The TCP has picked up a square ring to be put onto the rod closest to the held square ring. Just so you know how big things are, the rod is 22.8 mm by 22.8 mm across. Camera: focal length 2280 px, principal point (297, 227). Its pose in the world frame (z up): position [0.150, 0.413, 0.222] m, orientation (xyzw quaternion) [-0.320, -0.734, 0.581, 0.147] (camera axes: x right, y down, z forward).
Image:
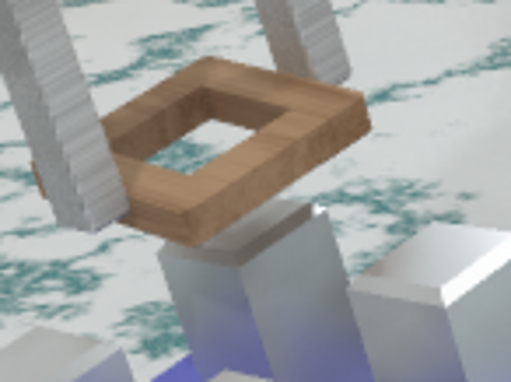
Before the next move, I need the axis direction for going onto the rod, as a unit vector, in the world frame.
[-0.18, -0.01, -0.98]
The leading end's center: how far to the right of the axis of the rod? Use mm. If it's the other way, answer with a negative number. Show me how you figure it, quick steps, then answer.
Leading end at (205, 163), rod at (237, 221)
Gap along the axis ≈ 11.4 mm
Pushed straight on, it lands at (224, 219)
Its miss has a component of 12.2 px to the left
Scale that way ≈ 5.52 px/mm
Offset = 12.2 / 5.52 = 2.2 mm
Answer: -2.2
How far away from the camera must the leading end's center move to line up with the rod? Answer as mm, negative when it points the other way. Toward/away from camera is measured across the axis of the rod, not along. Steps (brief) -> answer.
Leading end at (205, 163), rod at (237, 221)
Gap along the axis ≈ 11.4 mm
Pushed straight on, it lands at (224, 219)
Its miss has a component of 6.3 px further from the camera
Scale that way ≈ 2.07 px/mm
Offset = 6.3 / 2.07 = 3.0 mm
Answer: -3.0
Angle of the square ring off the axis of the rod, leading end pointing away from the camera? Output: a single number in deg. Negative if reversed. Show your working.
If it were straight, the square ring would be seen about 70° from end-on
It's seen about 64° from end-on
Its rear end leans 70 - 64 = 6° nearer to the camera, so its leading end points further from the camera
Answer: 6
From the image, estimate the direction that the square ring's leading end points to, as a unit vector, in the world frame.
[-0.19, -0.10, -0.98]
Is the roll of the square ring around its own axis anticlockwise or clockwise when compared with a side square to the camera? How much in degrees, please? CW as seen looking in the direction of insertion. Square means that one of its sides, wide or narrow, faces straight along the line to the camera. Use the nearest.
Anticlockwise, 34°
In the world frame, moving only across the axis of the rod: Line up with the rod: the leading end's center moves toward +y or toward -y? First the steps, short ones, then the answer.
Move to the right ≈ 2.2 mm, along [-0.82, 0.55, 0.14]
Move further from the camera ≈ -3.0 mm, along [-0.54, -0.84, 0.10]
y: 2.2 × 0.55 + -3.0 × -0.84 = 3.7 mm
Answer: +y
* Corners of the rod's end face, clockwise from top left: (167, 240), (240, 192), (308, 202), (234, 251)
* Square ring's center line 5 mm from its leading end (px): (198, 139)
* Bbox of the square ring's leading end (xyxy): [36, 87, 377, 250]
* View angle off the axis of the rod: 68°
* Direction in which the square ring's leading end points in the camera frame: [0.23, 0.85, 0.47]
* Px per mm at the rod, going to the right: 5.5
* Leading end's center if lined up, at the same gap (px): (218, 165)
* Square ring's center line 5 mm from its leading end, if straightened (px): (197, 138)
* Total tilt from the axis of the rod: 6°
